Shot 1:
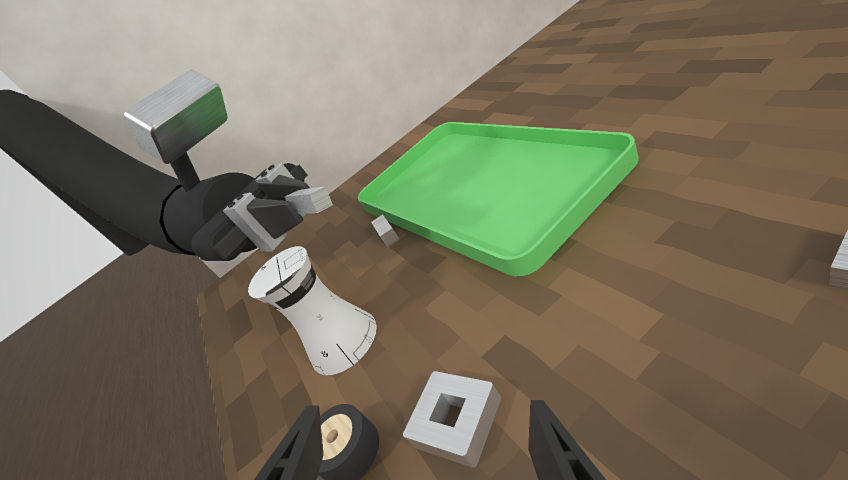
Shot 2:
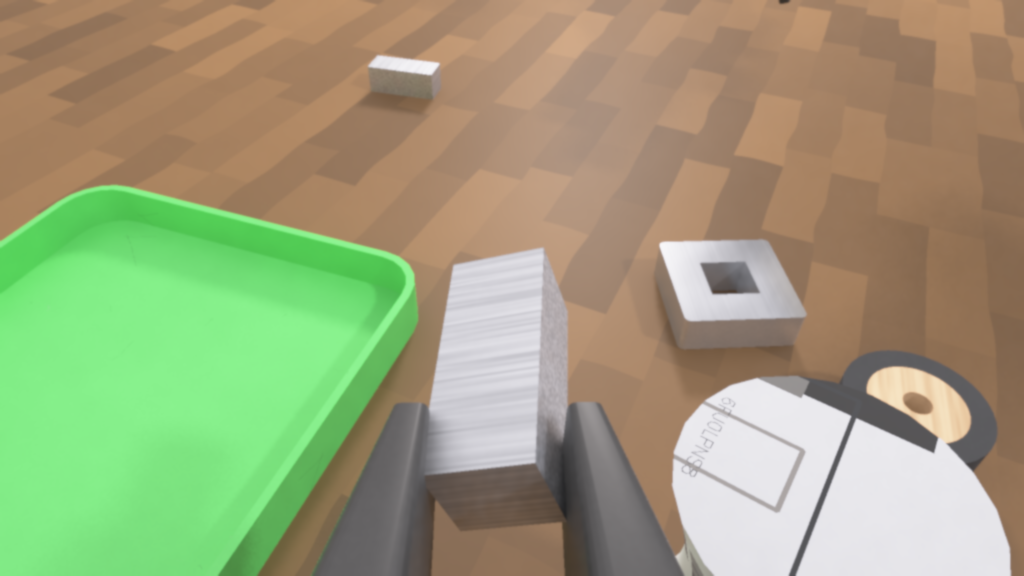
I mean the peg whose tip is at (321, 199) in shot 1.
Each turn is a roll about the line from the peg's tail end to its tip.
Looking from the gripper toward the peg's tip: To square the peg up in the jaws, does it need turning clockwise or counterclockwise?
Clockwise
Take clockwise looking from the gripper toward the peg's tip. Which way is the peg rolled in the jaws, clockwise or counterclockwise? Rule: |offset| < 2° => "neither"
Counterclockwise
